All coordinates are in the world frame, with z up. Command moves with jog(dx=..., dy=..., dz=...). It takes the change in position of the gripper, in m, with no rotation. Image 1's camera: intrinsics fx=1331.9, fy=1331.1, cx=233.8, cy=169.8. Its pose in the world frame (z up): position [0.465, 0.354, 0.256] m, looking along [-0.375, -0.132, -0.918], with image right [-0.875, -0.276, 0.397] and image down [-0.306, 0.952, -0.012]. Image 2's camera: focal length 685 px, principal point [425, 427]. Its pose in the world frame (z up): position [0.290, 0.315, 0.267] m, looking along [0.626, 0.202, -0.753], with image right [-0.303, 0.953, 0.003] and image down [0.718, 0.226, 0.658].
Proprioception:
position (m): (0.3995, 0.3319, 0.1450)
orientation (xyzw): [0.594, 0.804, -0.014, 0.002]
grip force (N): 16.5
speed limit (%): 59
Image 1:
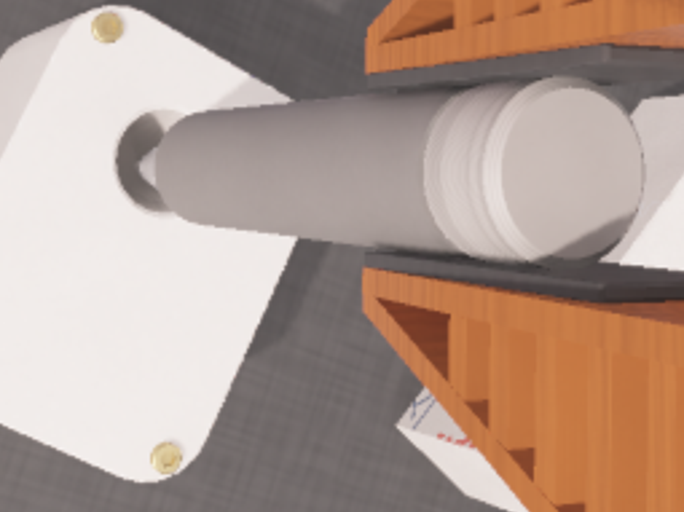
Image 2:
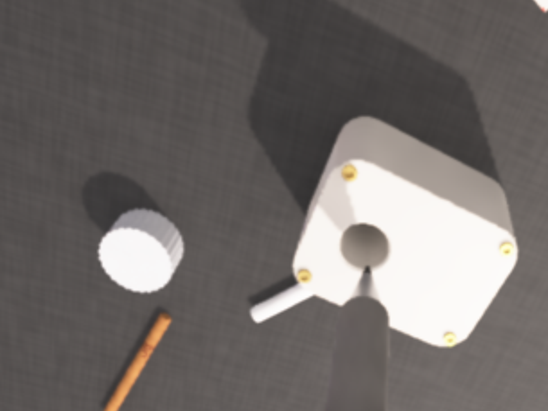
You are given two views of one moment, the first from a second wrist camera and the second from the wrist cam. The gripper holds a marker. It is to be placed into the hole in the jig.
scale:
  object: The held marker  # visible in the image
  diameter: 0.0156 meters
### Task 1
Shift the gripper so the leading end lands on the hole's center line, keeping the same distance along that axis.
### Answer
jog(dx=-0.0052, dy=-0.0028, dz=0.0000)
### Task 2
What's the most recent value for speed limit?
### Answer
59%
